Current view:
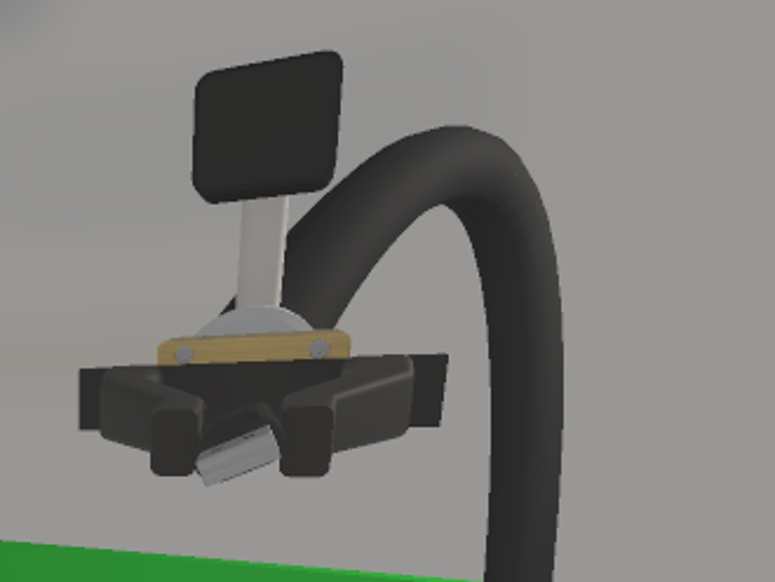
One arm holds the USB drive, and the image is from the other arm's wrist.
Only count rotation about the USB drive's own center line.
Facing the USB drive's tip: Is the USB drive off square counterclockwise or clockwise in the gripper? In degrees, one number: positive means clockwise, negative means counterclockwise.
-23.6
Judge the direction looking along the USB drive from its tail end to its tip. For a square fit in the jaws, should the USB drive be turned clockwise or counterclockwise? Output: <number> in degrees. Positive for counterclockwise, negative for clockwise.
23.6
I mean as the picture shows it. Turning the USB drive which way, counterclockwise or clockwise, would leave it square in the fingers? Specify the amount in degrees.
23.6° clockwise
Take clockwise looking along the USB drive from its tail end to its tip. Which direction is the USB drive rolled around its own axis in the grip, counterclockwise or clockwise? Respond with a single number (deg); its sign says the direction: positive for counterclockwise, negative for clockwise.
-23.6
